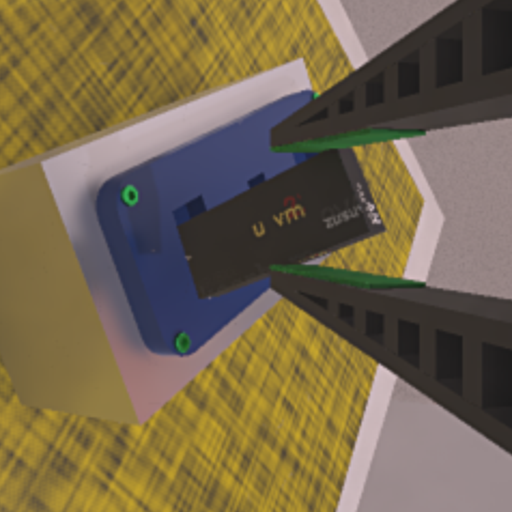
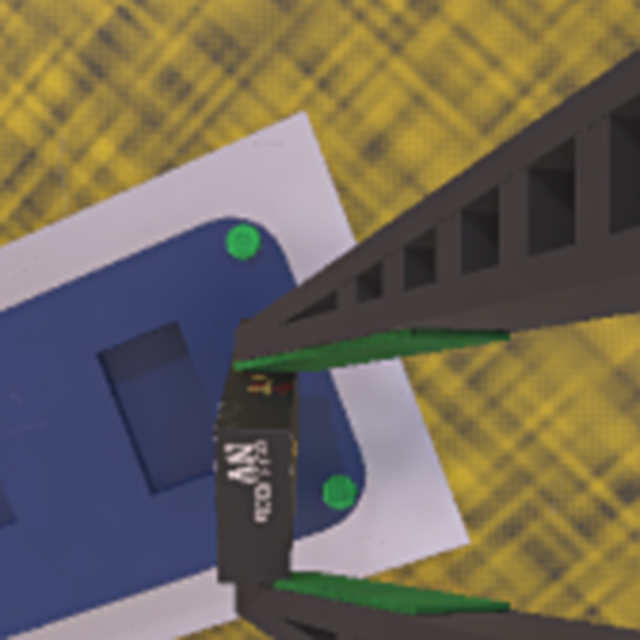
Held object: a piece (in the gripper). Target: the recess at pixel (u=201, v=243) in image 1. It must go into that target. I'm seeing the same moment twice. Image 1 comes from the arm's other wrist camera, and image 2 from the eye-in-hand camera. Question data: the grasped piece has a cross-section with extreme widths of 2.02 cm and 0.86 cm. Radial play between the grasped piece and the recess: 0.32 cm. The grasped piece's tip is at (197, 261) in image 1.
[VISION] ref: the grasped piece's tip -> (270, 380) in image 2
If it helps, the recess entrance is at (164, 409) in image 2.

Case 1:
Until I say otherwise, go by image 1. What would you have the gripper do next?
Tilt the piece's tail end 15° toward the bottom of the picture and 3° toward the viewer, pivoting on its tip. Twist it 21° anticlockwise, as seen from its tail end. Move the piece 5 mm toward the top of the picture and 18 mm away from the viewer. Then guide it straight in.
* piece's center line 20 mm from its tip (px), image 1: (256, 234)
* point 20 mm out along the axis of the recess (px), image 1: (256, 237)
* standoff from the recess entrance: 13 mm
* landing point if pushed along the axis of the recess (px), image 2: (270, 376)
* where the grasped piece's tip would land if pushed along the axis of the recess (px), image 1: (162, 264)

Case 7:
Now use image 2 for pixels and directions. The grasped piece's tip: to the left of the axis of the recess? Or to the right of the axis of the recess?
right

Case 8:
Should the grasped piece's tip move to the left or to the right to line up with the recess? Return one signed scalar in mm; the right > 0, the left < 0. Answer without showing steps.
-18
